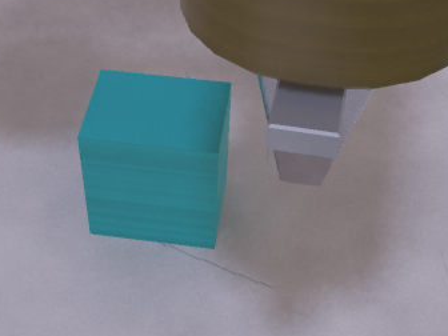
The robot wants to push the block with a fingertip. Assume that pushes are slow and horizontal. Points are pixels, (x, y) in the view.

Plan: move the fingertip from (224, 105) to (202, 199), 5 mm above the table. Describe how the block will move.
It slides, and turns clockwise by about 40° (seen from above).

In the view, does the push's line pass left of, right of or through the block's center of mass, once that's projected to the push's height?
Right of it

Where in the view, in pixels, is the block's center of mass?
(158, 160)
